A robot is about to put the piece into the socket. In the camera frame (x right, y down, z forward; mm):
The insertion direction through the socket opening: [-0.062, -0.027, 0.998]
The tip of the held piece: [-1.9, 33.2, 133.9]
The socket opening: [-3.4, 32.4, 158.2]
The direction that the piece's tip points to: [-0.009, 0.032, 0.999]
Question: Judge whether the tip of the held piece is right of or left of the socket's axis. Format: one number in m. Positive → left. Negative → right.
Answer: 0.000
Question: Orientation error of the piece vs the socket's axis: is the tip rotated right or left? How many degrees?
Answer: right, 3.0°
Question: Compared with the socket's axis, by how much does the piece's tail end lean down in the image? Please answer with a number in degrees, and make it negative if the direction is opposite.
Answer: -3.4
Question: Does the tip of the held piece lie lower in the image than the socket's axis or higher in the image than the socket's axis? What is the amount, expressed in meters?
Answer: 0.000 m
